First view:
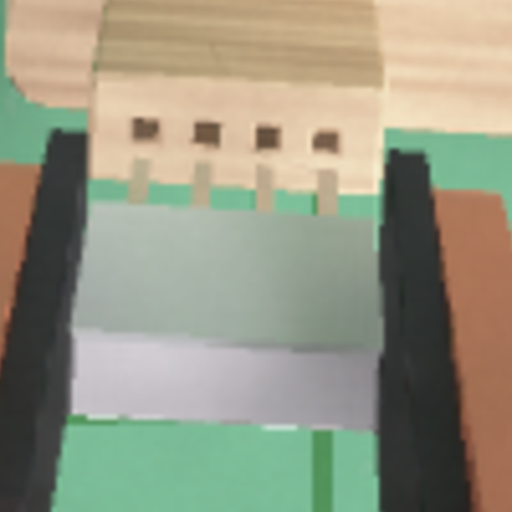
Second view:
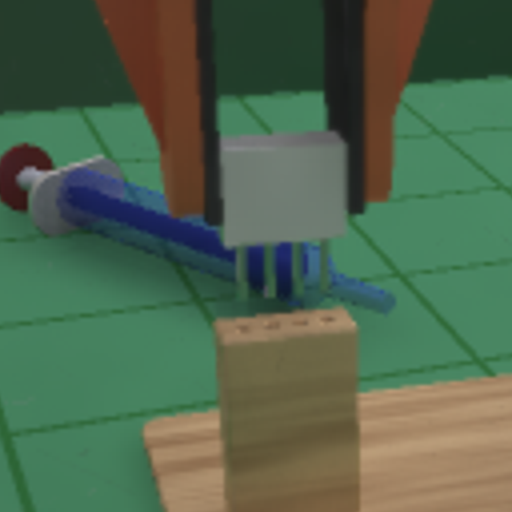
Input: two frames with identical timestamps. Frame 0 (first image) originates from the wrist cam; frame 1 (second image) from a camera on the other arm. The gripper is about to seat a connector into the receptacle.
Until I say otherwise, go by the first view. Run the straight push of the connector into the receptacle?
Yes. It's lined up and straight, so slide it straight in.
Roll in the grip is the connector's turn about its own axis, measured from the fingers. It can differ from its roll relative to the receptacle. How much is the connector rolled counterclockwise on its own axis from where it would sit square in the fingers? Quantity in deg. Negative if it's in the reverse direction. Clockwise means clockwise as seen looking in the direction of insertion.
0
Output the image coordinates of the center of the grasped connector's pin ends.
(233, 171)
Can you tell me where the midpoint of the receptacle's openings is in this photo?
(235, 137)
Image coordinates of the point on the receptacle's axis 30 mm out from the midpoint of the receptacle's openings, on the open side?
(221, 457)
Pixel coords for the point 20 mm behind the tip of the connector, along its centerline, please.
(224, 379)
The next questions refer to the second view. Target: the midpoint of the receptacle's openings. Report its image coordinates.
(285, 323)
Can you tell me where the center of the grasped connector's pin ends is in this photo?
(284, 294)
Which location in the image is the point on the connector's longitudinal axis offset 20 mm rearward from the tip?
(278, 142)
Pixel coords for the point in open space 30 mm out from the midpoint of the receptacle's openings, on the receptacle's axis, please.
(277, 93)
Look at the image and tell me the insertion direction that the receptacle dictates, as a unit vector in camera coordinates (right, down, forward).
[-0.06, 0.86, 0.51]
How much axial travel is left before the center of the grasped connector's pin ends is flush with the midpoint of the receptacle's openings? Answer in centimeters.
0.40 cm
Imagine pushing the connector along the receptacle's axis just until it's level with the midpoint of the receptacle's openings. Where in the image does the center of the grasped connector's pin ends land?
(285, 323)
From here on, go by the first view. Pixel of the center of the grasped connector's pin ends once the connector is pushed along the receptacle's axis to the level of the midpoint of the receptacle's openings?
(235, 137)
